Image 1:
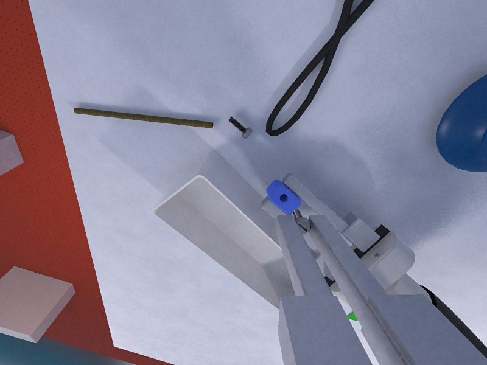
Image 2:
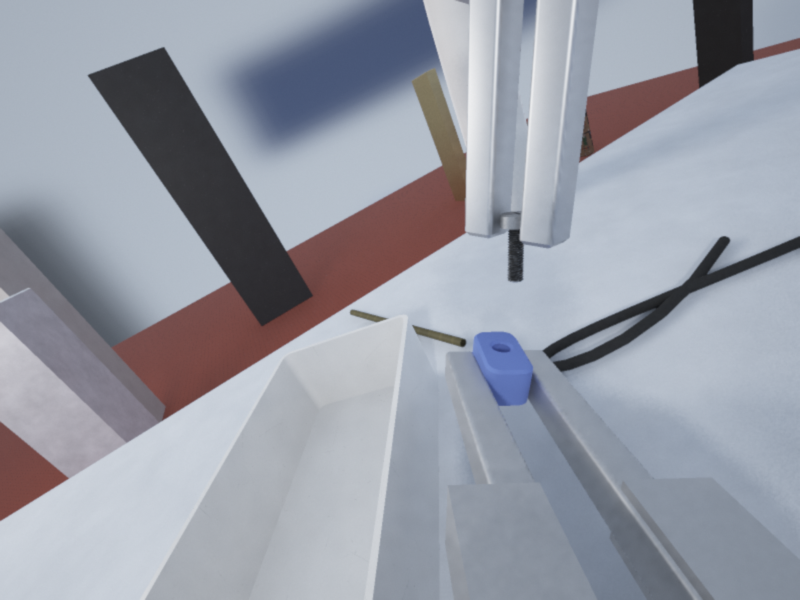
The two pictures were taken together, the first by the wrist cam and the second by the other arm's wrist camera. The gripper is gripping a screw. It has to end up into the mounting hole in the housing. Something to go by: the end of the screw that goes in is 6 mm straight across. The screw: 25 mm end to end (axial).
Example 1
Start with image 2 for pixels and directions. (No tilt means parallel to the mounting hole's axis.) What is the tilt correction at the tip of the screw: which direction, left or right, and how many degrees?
Left, 6°
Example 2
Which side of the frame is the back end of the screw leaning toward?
Left
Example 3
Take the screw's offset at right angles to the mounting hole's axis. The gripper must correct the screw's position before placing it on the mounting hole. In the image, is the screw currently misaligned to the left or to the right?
To the right
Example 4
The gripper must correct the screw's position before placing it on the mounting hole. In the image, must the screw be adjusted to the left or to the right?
To the left
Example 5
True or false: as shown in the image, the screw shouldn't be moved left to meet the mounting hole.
False
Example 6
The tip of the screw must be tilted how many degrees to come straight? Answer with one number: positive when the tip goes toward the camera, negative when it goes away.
-4°
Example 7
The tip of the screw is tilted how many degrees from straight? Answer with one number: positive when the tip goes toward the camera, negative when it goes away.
+4°
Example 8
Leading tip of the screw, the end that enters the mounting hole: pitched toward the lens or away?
Toward the lens
